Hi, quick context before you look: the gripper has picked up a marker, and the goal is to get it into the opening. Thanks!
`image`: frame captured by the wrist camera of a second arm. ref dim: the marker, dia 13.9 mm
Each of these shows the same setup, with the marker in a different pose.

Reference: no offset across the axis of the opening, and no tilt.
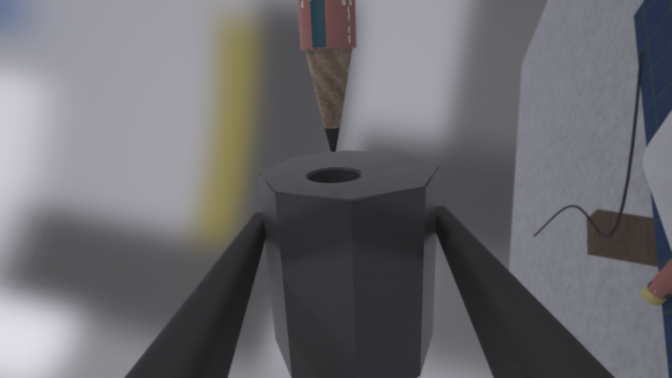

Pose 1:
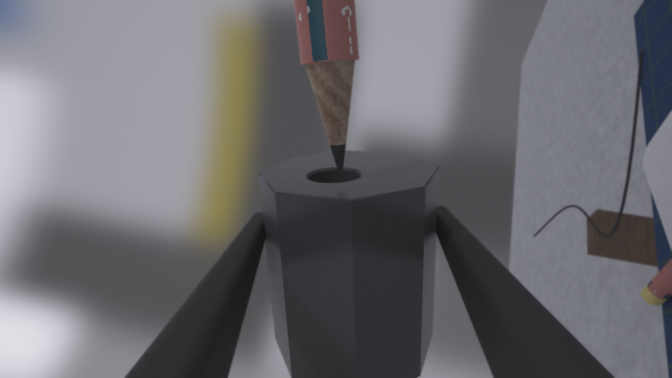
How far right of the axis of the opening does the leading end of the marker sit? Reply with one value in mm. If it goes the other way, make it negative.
2
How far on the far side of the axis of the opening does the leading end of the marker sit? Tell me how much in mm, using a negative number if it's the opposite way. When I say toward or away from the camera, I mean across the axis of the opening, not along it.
-7
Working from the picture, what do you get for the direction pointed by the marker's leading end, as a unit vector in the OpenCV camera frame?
[0.10, 0.96, 0.26]

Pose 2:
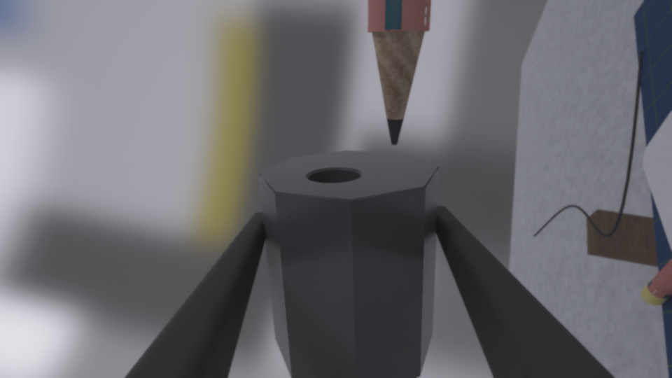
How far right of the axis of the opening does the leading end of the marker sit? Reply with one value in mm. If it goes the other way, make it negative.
16
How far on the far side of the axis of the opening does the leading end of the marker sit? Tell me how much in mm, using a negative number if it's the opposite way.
-7
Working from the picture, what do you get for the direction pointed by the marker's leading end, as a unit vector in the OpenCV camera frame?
[0.01, 0.94, 0.34]

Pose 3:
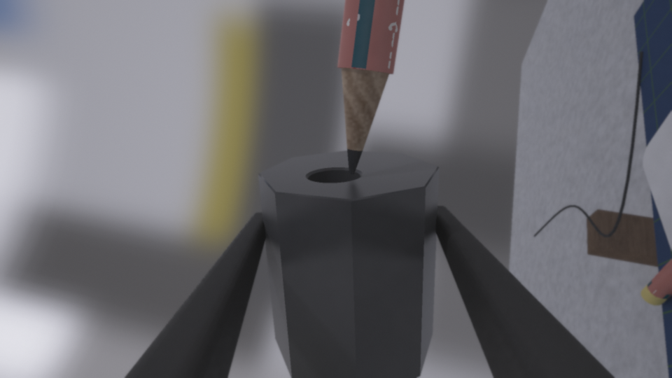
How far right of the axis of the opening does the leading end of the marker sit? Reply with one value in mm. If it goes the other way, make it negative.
5
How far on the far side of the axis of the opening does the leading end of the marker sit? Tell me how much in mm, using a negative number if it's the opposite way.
-4
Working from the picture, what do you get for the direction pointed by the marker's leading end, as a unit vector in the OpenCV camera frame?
[-0.12, 0.96, 0.25]

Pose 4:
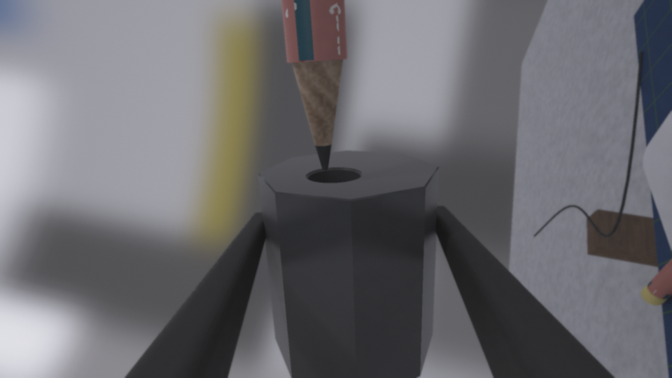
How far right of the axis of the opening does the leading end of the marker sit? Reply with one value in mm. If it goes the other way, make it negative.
-2
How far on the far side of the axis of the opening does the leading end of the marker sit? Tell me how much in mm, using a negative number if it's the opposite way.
-9
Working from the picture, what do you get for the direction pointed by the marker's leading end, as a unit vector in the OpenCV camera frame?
[0.06, 0.95, 0.31]
